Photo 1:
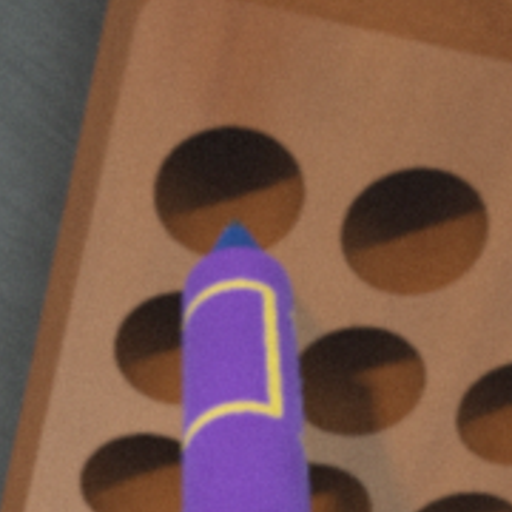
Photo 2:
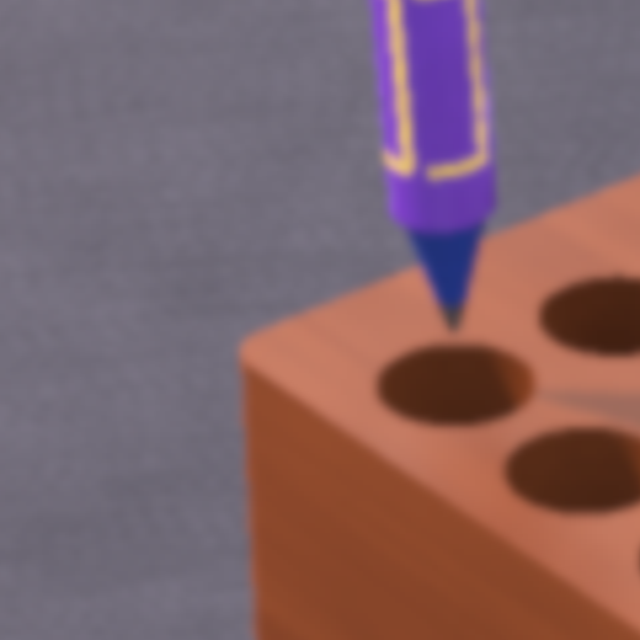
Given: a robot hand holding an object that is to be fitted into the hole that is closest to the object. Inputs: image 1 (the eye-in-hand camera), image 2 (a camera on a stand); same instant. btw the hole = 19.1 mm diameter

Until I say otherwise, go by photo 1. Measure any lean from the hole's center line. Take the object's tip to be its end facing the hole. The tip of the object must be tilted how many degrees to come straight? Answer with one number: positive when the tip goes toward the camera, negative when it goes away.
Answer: +3°
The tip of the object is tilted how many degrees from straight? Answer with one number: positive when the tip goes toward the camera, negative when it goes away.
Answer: -3°
